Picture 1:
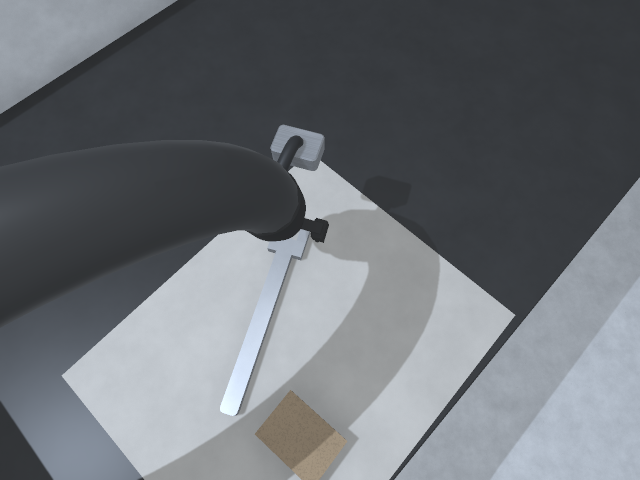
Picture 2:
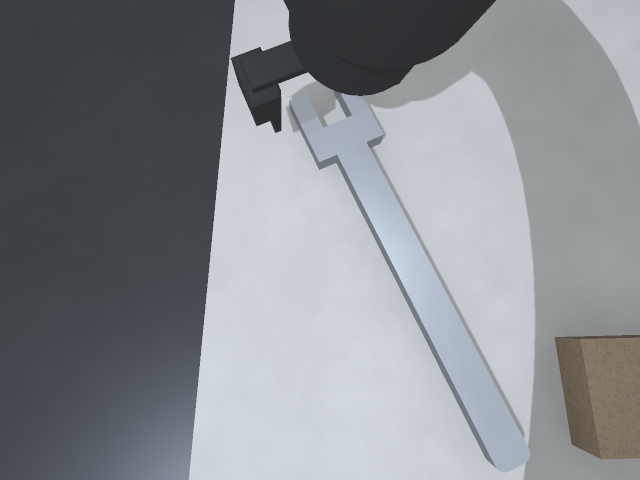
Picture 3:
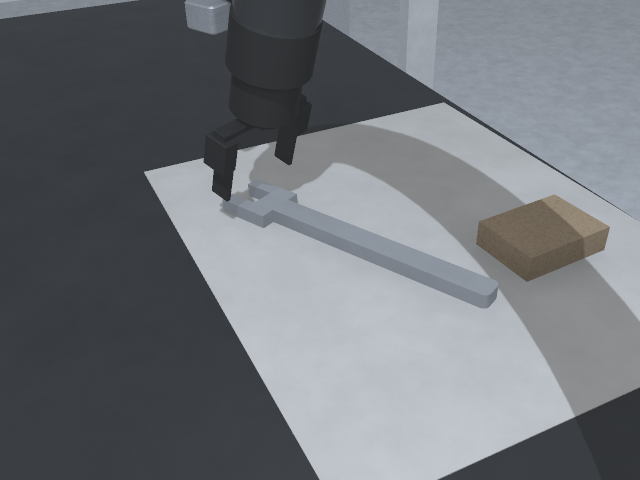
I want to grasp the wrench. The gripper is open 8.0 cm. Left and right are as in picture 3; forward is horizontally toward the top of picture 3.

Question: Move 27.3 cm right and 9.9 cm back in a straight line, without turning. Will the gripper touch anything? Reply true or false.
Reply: false
